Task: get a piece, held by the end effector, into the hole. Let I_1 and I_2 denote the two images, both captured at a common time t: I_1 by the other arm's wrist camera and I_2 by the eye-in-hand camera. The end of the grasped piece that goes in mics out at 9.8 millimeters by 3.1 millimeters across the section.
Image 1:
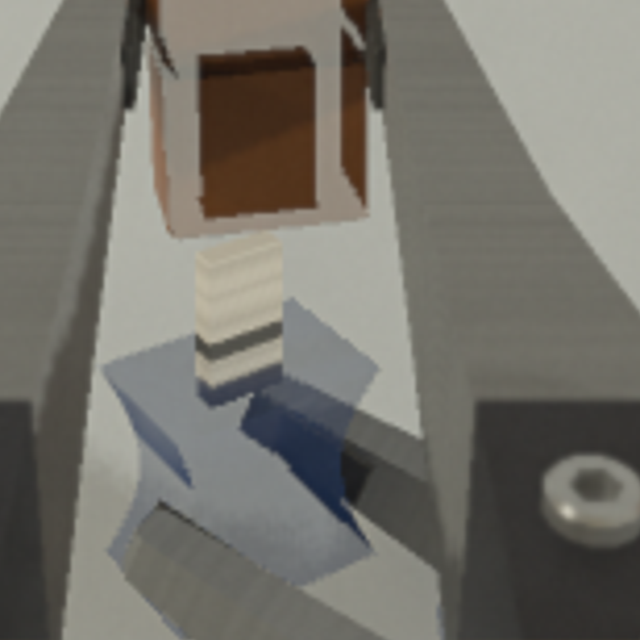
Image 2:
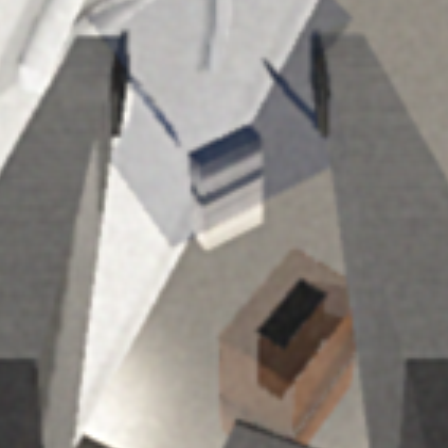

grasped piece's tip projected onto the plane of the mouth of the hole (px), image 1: x=236, y=156
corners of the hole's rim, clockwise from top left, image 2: x=301, y=279, x=325, y=294, x=283, y=347, x=258, y=331

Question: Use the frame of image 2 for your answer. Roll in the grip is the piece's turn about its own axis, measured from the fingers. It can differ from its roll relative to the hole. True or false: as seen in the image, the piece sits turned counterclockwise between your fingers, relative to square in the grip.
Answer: True

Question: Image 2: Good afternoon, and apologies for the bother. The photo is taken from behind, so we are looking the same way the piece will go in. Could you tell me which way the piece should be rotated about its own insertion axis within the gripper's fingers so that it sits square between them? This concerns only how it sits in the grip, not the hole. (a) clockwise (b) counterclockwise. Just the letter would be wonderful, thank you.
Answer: a
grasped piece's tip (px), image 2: x=228, y=229

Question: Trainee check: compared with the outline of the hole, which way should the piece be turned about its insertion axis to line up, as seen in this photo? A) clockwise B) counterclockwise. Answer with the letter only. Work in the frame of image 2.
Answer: B

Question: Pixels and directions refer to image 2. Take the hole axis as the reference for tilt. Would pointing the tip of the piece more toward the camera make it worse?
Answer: Yes
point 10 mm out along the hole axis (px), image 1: x=260, y=290
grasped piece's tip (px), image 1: x=238, y=246
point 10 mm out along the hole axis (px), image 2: x=294, y=274
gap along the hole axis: 10.8 mm

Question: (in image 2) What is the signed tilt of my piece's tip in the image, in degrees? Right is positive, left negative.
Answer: 1.6°

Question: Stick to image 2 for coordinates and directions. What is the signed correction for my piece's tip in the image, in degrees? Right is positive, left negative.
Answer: -1.6°
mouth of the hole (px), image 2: x=292, y=312
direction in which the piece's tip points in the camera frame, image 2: [0.04, 0.71, 0.71]
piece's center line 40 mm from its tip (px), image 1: x=240, y=539
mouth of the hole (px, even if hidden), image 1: x=258, y=202
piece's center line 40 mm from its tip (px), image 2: x=219, y=29

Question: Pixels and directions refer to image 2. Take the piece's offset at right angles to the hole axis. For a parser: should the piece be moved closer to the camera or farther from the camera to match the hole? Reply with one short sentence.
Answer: It should be moved closer to the camera.

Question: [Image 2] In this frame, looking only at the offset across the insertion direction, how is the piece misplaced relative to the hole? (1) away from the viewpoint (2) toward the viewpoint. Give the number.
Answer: 1
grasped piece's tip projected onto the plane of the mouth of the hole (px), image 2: x=229, y=271
